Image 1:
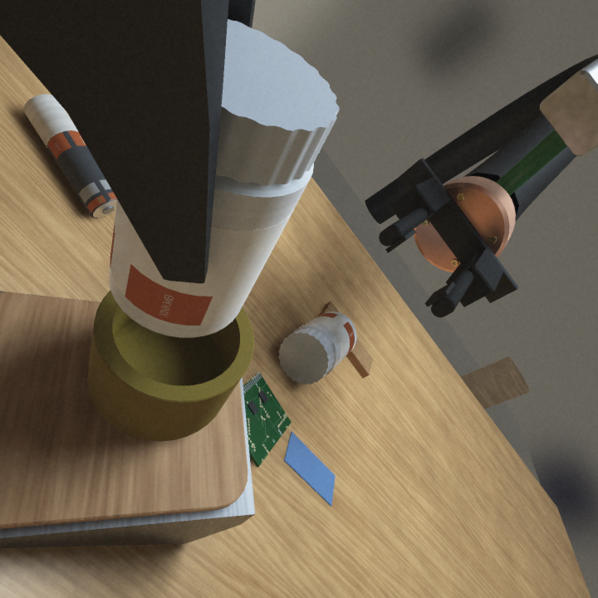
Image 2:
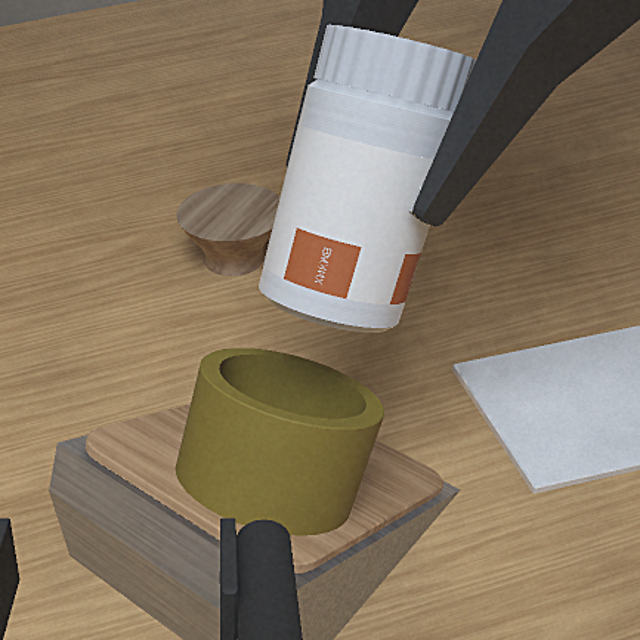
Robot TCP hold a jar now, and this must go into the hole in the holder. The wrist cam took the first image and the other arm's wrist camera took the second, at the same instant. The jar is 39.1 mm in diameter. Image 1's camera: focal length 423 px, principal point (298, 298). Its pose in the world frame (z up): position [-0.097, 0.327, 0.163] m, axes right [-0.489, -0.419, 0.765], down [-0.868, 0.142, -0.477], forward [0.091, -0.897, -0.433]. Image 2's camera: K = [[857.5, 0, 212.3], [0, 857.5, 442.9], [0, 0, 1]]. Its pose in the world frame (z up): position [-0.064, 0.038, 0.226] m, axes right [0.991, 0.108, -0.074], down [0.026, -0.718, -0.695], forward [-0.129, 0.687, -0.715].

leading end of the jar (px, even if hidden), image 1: (179, 284)
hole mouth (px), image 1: (180, 328)
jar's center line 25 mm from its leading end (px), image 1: (198, 226)
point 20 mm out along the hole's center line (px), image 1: (193, 293)
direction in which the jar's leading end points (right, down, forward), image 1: [-0.40, 0.58, 0.71]
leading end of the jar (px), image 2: (326, 309)
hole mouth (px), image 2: (292, 384)
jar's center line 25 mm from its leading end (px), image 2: (352, 218)
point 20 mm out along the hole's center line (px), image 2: (312, 317)
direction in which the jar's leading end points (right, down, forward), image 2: [-0.22, 0.89, 0.40]
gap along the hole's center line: 22.0 mm
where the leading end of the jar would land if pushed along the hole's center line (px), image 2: (304, 383)
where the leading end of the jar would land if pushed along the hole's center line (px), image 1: (165, 325)

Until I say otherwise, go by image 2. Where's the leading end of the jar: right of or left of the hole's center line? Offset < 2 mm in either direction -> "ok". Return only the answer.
right

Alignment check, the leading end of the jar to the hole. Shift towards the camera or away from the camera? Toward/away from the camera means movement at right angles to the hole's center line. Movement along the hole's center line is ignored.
towards

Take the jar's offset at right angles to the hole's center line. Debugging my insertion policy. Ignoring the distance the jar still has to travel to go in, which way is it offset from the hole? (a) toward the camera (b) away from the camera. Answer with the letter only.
b

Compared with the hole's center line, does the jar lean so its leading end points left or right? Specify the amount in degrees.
1° right

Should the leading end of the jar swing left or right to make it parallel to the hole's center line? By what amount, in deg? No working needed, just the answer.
1° left

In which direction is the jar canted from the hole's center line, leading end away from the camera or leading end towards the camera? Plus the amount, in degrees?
1° towards

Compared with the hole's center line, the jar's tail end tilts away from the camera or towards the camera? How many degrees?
1° away

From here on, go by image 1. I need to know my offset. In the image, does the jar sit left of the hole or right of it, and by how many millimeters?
Left of it, 4.9 mm

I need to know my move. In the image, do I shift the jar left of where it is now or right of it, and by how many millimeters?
Right of it, 4.9 mm
